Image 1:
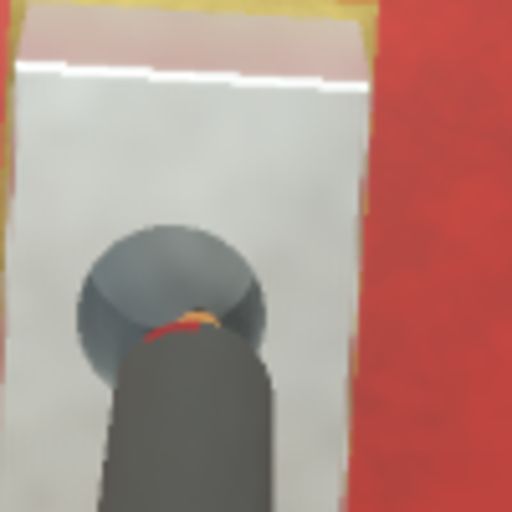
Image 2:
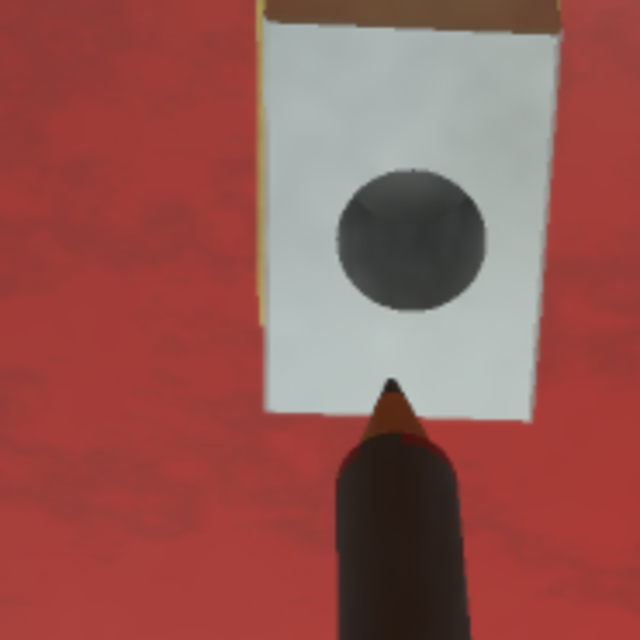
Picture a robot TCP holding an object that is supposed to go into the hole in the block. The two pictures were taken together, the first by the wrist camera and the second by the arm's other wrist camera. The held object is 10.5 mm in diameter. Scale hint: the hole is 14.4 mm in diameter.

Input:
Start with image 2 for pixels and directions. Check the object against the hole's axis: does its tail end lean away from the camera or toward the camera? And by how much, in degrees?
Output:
0 degrees
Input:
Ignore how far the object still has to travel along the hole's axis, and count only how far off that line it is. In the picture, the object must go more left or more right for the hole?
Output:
More right
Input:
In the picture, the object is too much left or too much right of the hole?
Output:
Too much left
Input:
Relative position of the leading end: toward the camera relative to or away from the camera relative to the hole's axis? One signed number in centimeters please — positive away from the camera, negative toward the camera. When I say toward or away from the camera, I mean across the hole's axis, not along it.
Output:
0.6
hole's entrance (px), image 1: (171, 317)
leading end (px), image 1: (199, 313)
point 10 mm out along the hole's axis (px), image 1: (170, 358)
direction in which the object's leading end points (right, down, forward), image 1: [0.04, -0.09, 0.99]
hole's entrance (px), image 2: (411, 242)
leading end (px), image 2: (391, 383)
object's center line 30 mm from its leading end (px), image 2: (400, 554)
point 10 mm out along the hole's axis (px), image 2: (412, 288)
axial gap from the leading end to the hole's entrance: 1.8 cm
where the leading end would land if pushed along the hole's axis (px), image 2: (391, 297)
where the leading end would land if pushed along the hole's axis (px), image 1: (199, 244)
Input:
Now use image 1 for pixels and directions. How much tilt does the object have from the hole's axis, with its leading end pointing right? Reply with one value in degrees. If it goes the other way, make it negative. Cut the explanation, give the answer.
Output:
1
